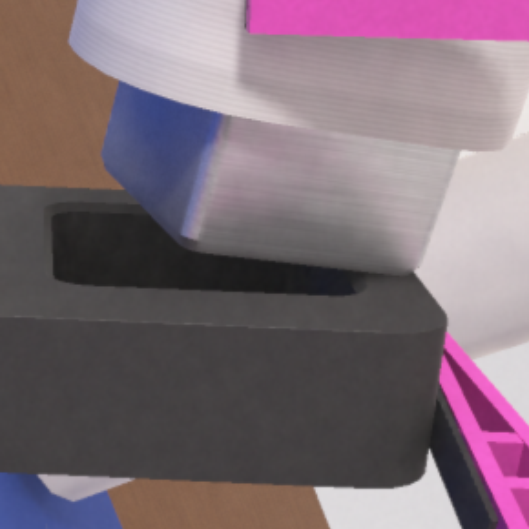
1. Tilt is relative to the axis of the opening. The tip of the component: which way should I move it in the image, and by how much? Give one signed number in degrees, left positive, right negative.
-10°
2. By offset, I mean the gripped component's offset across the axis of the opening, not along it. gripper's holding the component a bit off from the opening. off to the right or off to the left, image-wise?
to the right
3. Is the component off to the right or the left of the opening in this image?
The right
